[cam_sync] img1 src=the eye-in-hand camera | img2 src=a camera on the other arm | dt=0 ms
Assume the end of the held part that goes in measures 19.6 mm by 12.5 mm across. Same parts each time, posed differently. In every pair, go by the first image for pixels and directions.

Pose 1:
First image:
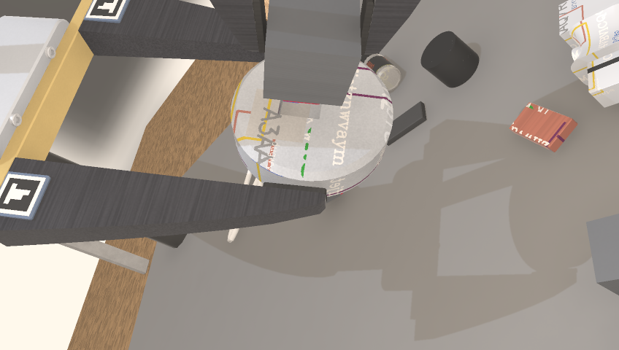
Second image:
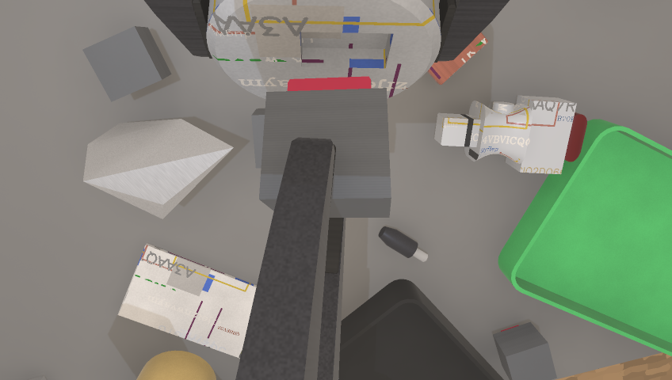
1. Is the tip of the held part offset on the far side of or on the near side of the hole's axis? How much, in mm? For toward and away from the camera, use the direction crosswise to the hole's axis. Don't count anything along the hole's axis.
near side, 3 mm
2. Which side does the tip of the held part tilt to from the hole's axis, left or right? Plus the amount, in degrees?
left, 7°
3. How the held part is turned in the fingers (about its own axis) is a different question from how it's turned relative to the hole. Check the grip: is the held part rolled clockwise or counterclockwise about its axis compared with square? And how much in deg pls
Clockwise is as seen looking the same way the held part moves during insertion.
0°
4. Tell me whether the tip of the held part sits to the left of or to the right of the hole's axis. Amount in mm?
0 mm
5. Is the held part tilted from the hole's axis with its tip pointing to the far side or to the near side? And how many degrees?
far side, 1°
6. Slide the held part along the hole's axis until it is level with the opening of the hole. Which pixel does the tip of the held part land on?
[301, 99]

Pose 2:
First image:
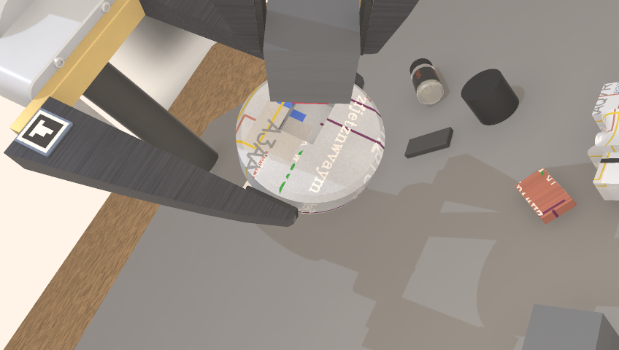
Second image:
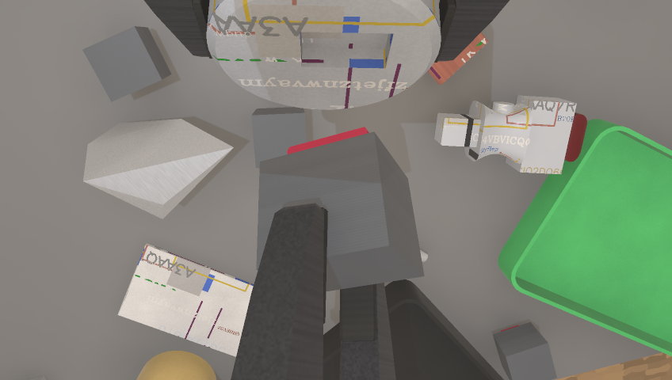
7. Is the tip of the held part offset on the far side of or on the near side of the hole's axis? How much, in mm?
near side, 2 mm
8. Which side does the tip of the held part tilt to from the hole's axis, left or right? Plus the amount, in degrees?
right, 4°
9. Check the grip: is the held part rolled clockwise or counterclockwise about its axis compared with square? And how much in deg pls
0°
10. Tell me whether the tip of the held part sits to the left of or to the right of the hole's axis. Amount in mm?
left, 1 mm
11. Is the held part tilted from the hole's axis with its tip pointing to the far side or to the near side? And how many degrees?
near side, 6°
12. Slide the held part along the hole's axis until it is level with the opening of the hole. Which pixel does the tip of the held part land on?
[305, 118]

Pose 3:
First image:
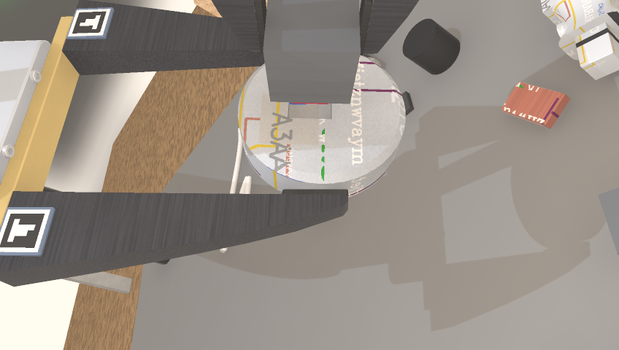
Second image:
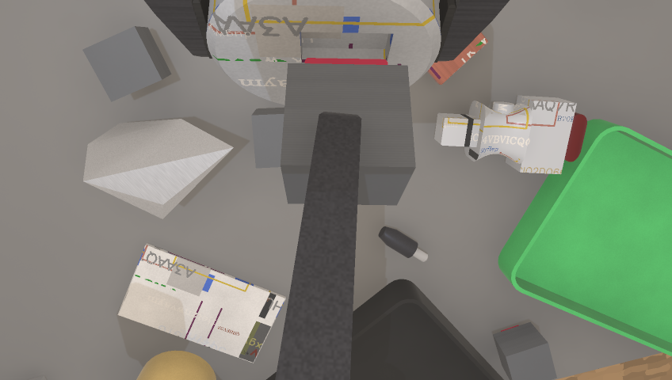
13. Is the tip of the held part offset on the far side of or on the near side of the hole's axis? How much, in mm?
0 mm
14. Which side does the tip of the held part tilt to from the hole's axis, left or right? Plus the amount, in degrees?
0°
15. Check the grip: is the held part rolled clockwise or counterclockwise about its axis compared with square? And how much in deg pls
0°
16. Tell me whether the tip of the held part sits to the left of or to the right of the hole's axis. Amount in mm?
0 mm
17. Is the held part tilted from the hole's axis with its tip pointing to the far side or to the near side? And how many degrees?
0°
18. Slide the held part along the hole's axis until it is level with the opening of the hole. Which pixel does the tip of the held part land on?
[310, 92]
